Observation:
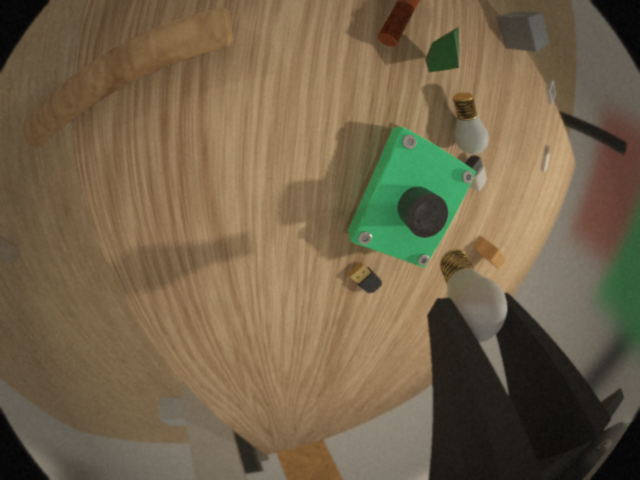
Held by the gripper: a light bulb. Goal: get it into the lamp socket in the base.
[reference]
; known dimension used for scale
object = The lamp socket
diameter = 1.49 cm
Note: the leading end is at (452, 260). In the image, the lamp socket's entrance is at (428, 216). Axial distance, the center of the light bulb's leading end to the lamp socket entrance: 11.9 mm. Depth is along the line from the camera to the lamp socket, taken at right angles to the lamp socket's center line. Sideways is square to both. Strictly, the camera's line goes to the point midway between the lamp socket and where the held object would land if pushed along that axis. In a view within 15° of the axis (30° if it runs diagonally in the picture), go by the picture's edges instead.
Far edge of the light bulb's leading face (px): (460, 268)
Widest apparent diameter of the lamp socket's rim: 32 px
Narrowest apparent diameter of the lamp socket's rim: 27 px
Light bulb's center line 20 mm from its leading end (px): (467, 291)
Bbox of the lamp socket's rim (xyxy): [414, 200, 442, 232]
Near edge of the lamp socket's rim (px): (418, 206)
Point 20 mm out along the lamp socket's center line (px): (449, 235)
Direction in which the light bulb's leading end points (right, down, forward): [0.16, -0.53, 0.84]
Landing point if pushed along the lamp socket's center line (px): (441, 248)
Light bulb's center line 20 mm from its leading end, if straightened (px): (475, 287)
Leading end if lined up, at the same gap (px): (440, 227)
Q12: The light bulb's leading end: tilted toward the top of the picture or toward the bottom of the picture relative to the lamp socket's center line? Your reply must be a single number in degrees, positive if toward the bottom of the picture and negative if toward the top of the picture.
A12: -10
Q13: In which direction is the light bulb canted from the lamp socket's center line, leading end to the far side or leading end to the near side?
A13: Far side
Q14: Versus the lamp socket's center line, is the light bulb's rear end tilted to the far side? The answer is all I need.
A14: No
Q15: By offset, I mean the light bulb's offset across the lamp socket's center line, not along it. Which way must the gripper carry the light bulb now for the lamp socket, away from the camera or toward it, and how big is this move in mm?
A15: Toward the camera, 18 mm.
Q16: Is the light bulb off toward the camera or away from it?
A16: away
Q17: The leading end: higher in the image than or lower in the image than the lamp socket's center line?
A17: Lower
